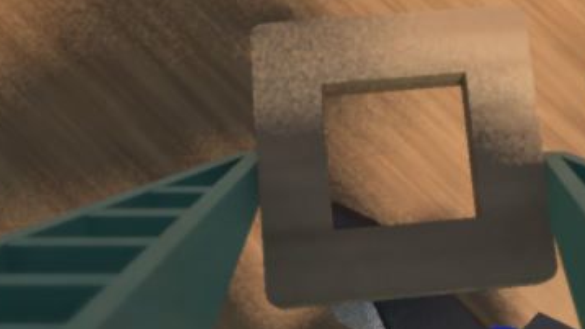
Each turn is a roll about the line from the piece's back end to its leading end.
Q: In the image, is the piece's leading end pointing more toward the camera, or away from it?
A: away
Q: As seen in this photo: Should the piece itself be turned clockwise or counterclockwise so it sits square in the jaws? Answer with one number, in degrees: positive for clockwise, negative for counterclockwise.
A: 6
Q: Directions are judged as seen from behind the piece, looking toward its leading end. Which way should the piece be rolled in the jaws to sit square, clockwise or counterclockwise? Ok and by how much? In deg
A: clockwise, 6°
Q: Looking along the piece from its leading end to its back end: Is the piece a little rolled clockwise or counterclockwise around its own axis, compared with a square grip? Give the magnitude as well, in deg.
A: clockwise, 6°
